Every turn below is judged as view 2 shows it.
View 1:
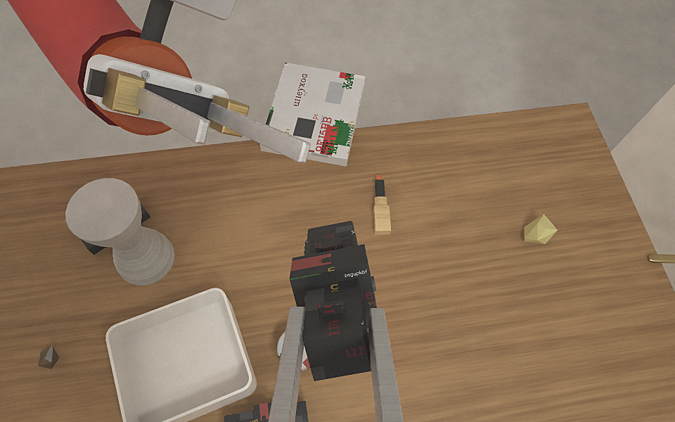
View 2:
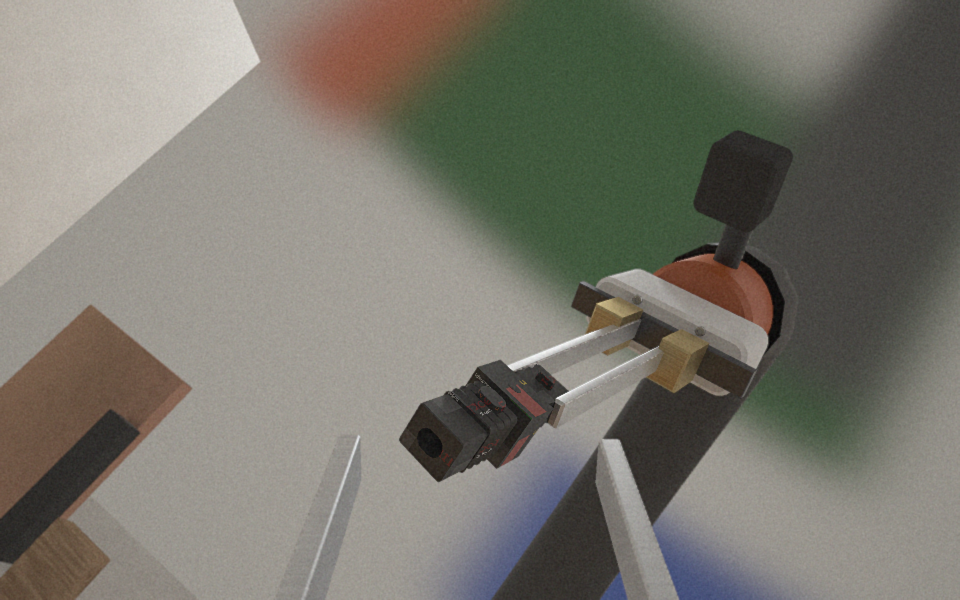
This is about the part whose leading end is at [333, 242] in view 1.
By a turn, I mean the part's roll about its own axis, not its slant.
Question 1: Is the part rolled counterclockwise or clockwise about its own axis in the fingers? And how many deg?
clockwise, 12°
